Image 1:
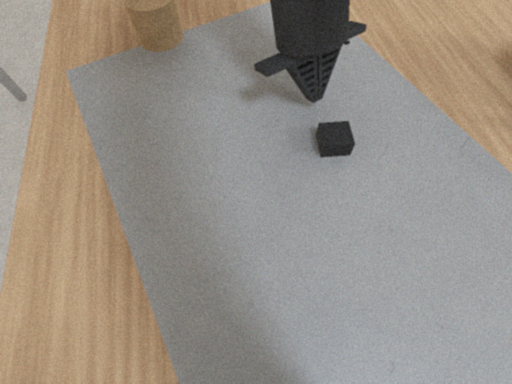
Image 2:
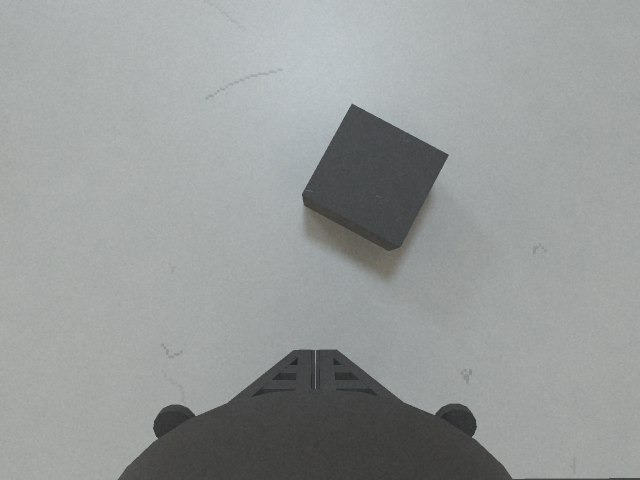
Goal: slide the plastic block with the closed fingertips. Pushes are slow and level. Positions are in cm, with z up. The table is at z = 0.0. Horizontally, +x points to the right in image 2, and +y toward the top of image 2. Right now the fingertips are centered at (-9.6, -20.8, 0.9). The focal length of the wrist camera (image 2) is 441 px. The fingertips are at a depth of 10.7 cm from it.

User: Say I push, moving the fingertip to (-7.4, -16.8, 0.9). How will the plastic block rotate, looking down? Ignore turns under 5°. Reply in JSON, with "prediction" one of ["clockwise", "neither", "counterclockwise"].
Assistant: {"prediction": "counterclockwise"}

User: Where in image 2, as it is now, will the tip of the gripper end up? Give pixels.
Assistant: (403, 205)

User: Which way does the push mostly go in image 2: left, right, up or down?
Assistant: up

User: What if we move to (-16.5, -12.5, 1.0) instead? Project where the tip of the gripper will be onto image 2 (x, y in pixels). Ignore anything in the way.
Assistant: (44, 34)

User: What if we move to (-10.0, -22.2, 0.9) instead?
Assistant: (300, 428)
